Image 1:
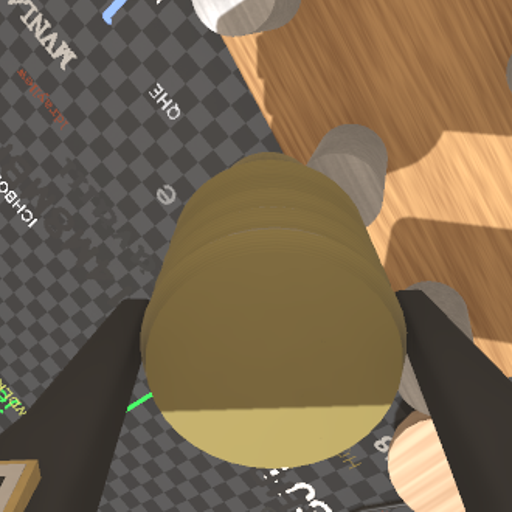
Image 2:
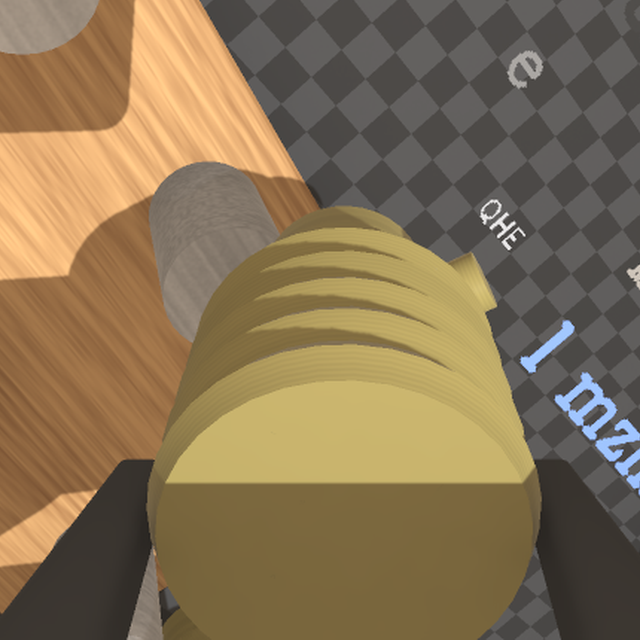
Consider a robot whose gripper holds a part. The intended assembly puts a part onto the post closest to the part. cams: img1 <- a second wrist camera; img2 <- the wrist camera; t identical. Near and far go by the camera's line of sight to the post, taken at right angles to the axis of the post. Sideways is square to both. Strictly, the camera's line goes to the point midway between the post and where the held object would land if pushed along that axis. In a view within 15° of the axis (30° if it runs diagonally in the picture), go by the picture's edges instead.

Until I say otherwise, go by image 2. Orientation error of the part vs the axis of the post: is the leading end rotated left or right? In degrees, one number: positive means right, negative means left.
14

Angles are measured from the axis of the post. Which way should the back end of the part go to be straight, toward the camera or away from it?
Away from the camera, by 7°.

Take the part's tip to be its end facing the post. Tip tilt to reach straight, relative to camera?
7° toward the camera.

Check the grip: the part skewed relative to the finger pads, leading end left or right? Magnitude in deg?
0°
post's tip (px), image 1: x=339, y=194
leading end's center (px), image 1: x=268, y=199
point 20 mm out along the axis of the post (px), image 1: x=329, y=223
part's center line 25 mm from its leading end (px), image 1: x=269, y=241
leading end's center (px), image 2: x=344, y=280
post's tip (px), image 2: x=232, y=291
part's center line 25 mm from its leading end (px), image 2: x=344, y=349
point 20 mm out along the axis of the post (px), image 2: x=251, y=347
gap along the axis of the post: 4.0 mm
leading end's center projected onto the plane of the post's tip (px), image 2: x=338, y=271
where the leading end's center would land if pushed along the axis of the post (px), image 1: x=271, y=194
